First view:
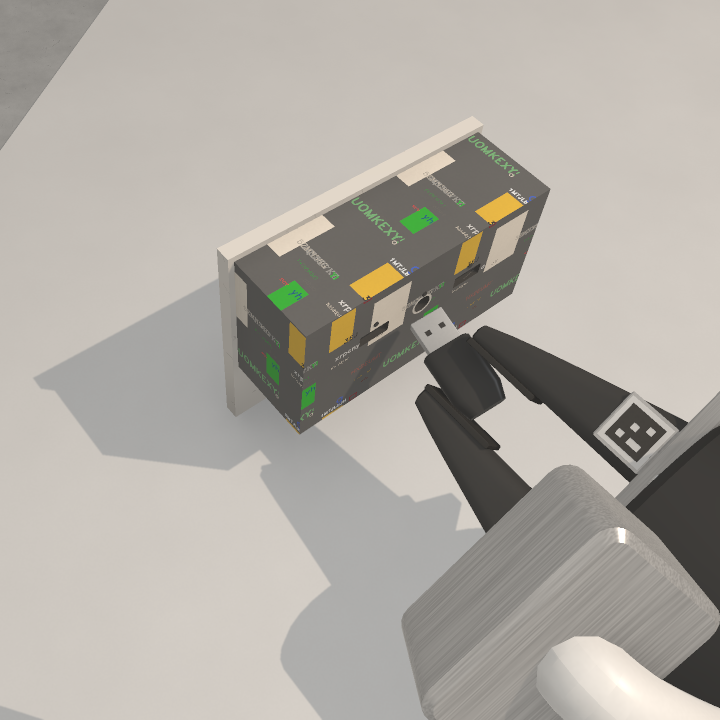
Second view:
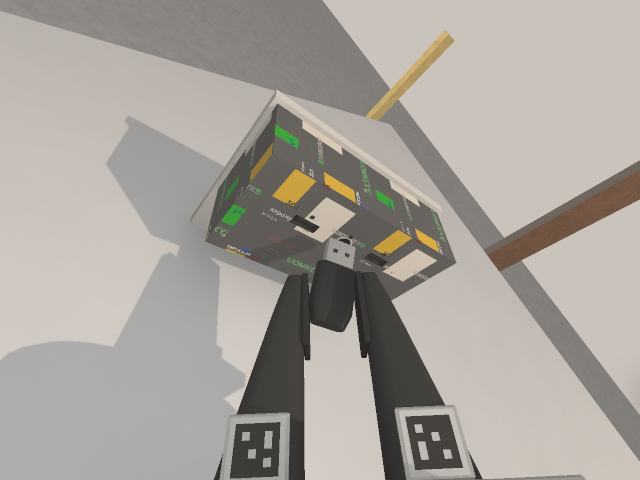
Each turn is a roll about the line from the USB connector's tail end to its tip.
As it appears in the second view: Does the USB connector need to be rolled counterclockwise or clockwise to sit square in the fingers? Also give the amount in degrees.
Counterclockwise, 23°
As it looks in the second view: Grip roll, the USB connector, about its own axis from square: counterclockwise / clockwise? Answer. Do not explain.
Clockwise
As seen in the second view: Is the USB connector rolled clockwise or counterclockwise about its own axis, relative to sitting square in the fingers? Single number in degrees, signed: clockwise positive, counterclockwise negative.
23
